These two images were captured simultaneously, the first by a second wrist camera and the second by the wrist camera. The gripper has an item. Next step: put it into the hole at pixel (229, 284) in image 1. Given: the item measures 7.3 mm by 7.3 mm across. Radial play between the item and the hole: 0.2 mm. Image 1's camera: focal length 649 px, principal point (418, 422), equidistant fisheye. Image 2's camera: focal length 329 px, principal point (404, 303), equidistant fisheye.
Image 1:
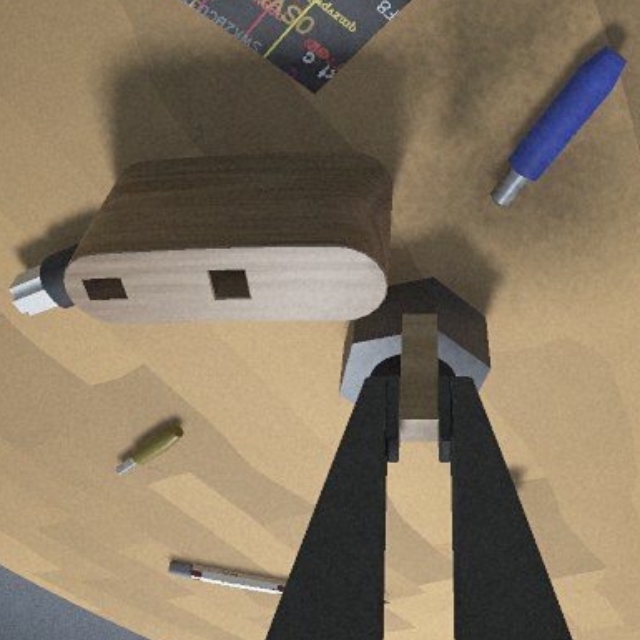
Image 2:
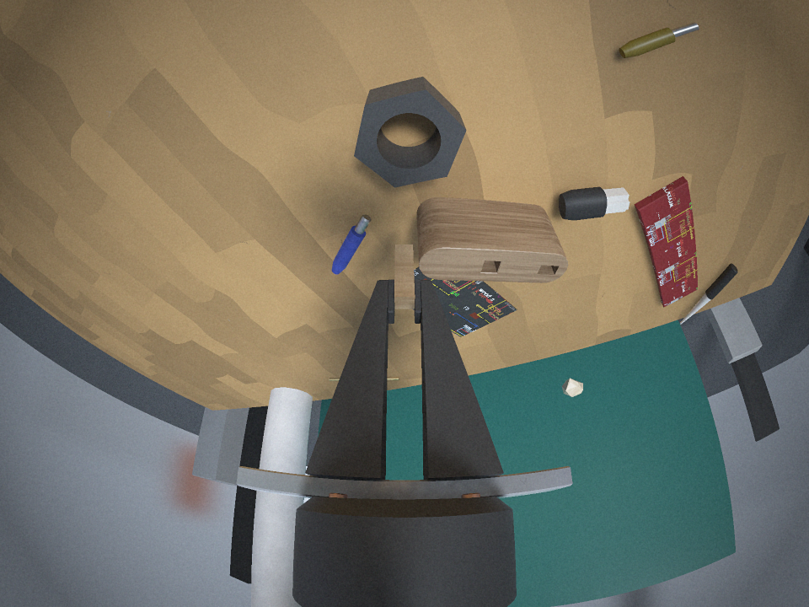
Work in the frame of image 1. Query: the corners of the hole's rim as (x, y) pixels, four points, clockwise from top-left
(208, 271), (244, 270), (250, 298), (215, 298)
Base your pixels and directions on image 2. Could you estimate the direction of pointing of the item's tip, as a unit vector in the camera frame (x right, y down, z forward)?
[-0.01, -0.80, 0.60]
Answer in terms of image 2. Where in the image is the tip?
(404, 250)
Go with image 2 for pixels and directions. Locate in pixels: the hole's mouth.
(491, 267)
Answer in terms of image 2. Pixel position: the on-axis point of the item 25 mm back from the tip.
(404, 298)
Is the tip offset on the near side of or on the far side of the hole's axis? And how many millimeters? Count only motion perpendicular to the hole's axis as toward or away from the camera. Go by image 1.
Far side, 3.0 mm
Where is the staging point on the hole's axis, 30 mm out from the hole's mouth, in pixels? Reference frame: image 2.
(502, 322)
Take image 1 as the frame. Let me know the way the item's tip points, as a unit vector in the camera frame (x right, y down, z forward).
[0.01, -0.81, 0.58]
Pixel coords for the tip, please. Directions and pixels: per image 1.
(419, 326)
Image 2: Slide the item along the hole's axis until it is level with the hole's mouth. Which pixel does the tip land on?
(404, 248)
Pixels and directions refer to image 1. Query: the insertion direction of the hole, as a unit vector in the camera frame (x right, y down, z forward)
[0.00, -0.81, 0.59]
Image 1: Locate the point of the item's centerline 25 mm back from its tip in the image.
(418, 421)
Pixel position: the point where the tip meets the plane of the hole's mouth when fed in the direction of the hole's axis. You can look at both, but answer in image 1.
(419, 320)
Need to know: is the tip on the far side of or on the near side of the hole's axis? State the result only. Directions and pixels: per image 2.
Near side
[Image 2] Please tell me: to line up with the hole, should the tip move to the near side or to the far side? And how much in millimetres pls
Far side, 18.8 mm
